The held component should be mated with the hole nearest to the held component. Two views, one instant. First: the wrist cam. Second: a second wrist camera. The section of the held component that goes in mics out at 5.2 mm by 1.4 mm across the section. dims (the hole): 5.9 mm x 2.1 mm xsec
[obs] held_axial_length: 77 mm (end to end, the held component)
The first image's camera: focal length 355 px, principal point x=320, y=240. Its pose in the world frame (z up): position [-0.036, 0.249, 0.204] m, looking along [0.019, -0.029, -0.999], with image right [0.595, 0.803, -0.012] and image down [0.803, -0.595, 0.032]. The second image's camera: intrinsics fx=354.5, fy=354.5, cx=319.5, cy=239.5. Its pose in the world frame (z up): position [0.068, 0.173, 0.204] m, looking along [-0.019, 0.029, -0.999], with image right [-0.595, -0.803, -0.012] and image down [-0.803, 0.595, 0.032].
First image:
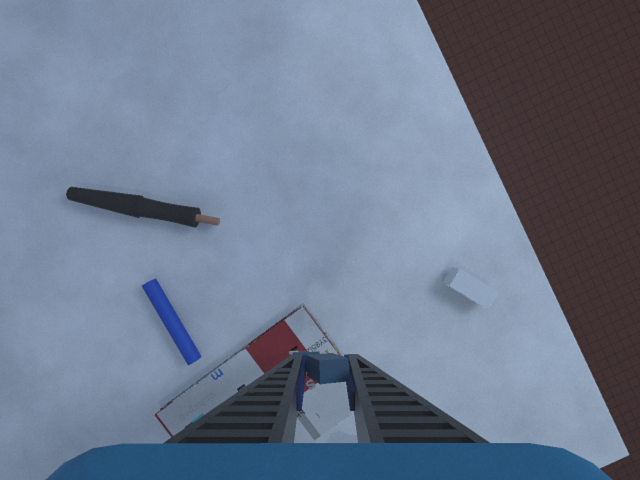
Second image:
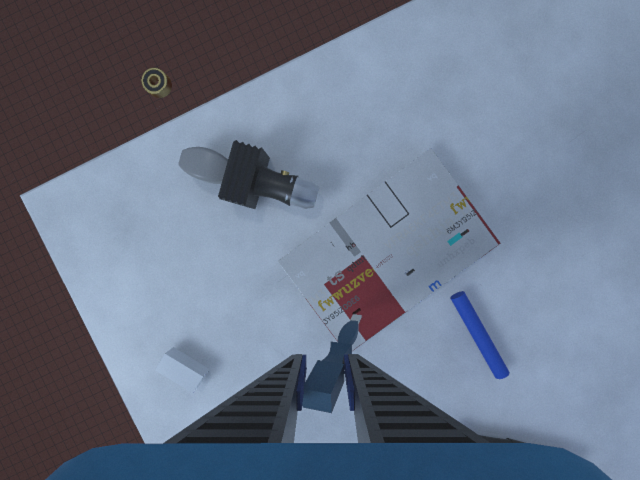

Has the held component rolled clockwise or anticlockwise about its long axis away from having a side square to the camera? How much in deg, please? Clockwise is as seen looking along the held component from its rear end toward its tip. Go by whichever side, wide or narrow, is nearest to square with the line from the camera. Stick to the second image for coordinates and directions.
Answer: Hard to tell from this view: somewhere between 0° and 29° anticlockwise. I'd look again from closer, or from another side.
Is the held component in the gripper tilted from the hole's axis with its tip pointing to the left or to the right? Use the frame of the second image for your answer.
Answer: Right
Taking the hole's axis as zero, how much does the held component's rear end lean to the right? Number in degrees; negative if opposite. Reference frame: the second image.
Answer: -18
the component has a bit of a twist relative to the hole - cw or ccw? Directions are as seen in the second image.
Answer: cw
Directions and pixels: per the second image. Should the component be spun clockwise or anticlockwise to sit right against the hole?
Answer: anticlockwise
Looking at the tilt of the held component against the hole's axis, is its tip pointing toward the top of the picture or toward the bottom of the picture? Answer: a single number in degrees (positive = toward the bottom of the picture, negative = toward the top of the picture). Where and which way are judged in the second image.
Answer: -13
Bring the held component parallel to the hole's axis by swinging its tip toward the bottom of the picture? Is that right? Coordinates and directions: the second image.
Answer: Yes
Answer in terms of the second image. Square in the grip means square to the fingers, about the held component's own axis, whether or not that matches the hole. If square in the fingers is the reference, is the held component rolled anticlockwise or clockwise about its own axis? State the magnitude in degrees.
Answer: Unclear from this view: somewhere between 3° clockwise and 26° anticlockwise. A closer look or another angle would help.
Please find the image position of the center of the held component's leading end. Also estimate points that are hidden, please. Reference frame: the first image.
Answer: x=293, y=352
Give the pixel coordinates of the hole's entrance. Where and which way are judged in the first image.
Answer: x=293, y=349
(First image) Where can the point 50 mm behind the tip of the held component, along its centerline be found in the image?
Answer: x=315, y=362
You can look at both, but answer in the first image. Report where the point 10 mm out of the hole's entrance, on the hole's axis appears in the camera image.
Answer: x=292, y=354
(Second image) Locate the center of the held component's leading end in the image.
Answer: x=357, y=315
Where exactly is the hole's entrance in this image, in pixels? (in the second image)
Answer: x=356, y=311
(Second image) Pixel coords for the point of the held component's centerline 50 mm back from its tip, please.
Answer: x=334, y=362
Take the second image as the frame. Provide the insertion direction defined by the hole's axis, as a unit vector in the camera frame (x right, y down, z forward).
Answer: [0.01, -0.03, 1.00]
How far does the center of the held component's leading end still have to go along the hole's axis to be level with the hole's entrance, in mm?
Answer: 7 mm
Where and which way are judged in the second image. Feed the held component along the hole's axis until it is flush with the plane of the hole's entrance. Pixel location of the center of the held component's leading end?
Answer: x=356, y=312
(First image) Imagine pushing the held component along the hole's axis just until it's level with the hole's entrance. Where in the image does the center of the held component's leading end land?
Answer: x=294, y=348
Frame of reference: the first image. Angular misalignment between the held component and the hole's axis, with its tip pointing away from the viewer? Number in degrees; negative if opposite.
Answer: 18
